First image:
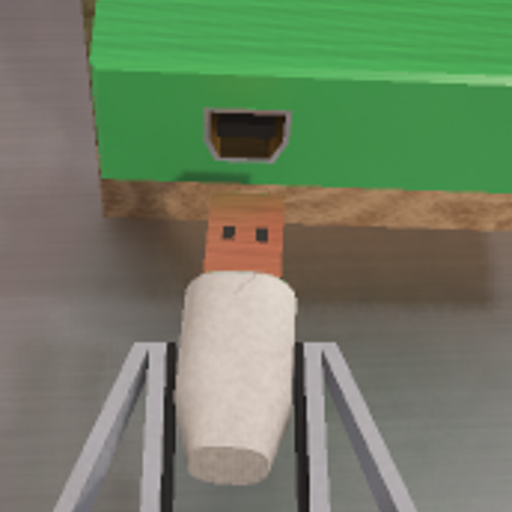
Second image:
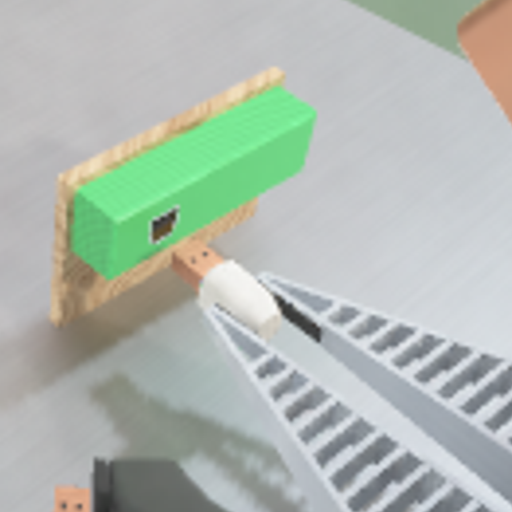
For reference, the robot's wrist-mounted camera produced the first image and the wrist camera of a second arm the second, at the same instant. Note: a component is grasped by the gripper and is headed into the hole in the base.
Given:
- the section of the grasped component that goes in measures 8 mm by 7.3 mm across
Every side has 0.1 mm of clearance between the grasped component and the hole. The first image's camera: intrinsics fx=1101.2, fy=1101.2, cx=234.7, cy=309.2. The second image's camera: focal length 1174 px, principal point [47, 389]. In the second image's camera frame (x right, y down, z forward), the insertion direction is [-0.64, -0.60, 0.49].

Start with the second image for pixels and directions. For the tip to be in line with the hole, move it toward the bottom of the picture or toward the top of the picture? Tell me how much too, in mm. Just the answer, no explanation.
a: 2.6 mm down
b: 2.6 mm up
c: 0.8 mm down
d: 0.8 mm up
b
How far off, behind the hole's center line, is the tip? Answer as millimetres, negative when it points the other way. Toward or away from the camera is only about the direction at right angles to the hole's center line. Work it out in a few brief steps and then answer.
The second image: tip at [182, 254], hole at [163, 226]
The first image: tip at [248, 212], hole at [246, 136]
Let g be the gap along the axis, d the offset away from the second image's camera, and s the offset downward in the second image
s ≈ 2.6 mm
In the second image it looks 8.0 mm out along the axis: 0.87 g + 0.5 d = 8.0
In the first image it looks 0.3 mm across the axis (right is positive): 0.62 d - 0.78 s = 0.3
Solving: g = 7.0 mm, d = 3.8 mm
Answer: 3.8
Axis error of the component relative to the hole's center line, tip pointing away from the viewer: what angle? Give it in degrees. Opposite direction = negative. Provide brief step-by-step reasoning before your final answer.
If it were straight, the component would be seen about 62° from end-on
It's seen about 59° from end-on
Its tail end leans 62 - 59 = 3° toward the viewer, so its tip points away from the viewer
Answer: 3
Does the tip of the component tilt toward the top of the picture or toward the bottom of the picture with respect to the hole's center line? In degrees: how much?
Up, 2°
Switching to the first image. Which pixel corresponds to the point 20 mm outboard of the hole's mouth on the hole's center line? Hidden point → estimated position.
[244, 287]
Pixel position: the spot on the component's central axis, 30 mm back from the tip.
[228, 459]
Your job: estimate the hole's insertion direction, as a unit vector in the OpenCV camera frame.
[0.01, -0.85, 0.53]
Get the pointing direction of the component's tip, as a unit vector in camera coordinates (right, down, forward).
[0.07, -0.84, 0.53]
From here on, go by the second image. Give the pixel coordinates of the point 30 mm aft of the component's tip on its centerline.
[266, 327]
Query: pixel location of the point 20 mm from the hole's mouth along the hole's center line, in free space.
[221, 271]
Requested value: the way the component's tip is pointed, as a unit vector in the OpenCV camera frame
[-0.59, -0.62, 0.51]
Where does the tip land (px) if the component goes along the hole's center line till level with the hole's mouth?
[162, 239]
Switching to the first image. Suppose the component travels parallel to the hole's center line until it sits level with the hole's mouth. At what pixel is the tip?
[248, 162]
